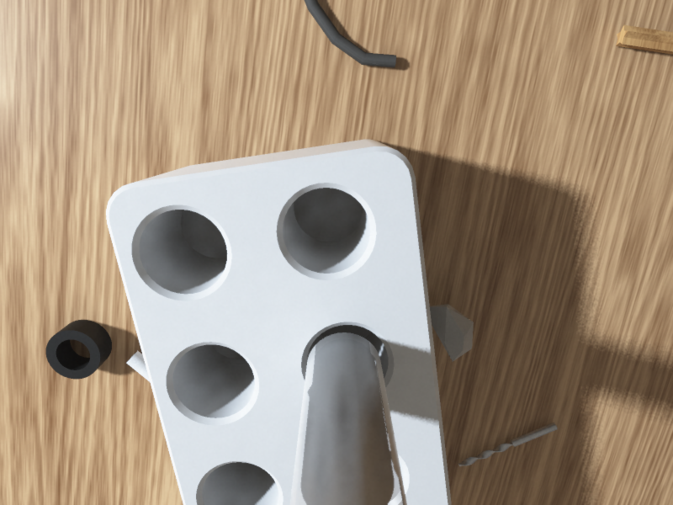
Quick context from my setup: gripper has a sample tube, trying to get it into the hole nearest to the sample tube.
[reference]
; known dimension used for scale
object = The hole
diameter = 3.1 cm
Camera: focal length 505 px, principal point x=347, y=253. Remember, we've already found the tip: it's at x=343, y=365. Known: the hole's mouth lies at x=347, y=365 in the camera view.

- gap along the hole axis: 0.2 mm
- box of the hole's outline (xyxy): [306, 326, 388, 402]
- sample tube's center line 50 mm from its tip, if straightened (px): x=346, y=449
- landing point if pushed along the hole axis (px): x=343, y=365
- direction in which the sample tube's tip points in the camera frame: [-0.02, -0.25, 0.97]
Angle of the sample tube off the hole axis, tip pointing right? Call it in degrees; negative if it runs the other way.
0
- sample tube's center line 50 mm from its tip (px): x=346, y=449
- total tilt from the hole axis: 0°
